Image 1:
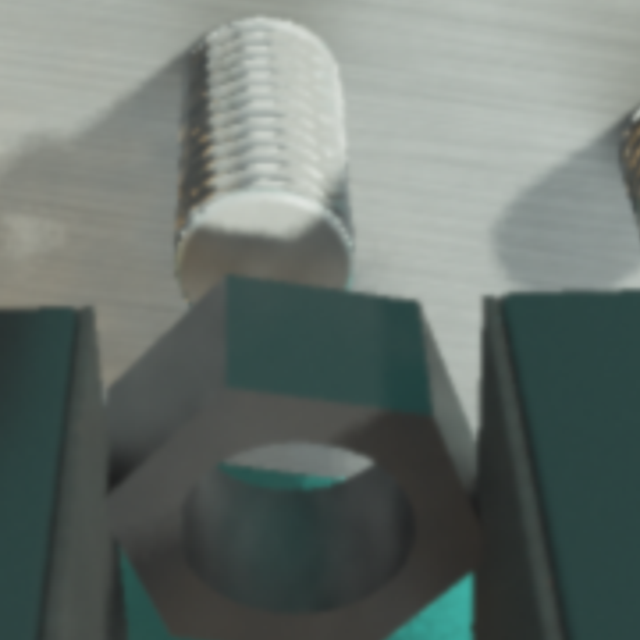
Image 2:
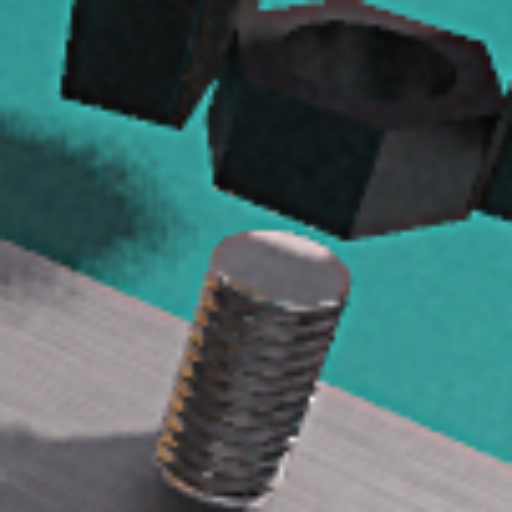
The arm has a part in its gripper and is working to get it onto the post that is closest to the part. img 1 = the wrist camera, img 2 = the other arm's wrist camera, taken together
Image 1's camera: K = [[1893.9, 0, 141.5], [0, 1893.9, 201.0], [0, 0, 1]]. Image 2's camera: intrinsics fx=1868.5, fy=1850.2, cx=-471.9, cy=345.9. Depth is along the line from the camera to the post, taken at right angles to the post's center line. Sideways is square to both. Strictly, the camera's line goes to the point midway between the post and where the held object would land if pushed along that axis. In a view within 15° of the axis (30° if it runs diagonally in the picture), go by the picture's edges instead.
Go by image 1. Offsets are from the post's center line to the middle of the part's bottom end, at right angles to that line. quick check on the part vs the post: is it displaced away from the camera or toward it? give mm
away from the camera, 1.8 mm
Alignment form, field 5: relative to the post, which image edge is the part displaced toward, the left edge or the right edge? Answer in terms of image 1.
Right edge
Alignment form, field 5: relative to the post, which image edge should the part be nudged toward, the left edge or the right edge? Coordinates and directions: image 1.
Left edge
